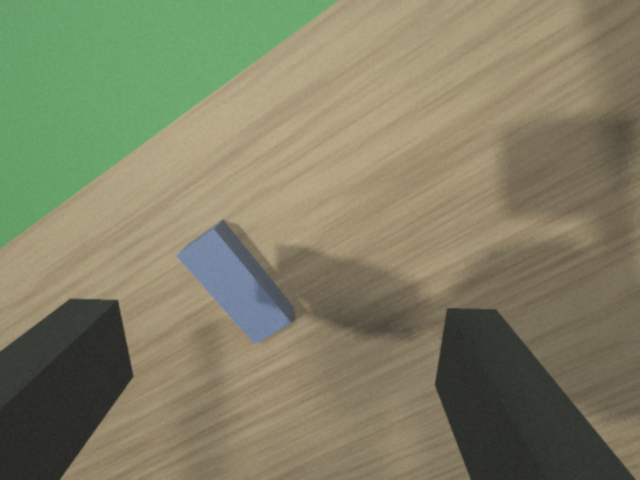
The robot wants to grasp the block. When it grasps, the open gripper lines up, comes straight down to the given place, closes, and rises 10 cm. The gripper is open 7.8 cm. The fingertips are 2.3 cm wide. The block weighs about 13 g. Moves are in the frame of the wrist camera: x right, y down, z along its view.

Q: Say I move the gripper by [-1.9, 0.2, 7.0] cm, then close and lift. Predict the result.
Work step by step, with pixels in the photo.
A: Open fingertips: [169, 299] and [344, 303]
Their height above the table: 0.8 cm
Way in: clear.
The fingers overlap it by 0.5 cm from their tips.
Width at the pads: 3.3 cm
Once gripped, the pads press on it head-on.
Weight: about 13 g
Center of mass: [239, 283], 1.0 cm horizontally from the middle of where it's gripped
The pads can hold that.
Answer: It's held firmly, and lifts cleanly.

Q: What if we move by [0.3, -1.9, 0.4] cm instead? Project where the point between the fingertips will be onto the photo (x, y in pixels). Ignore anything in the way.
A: [294, 266]

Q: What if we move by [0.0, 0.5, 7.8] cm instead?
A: [299, 305]
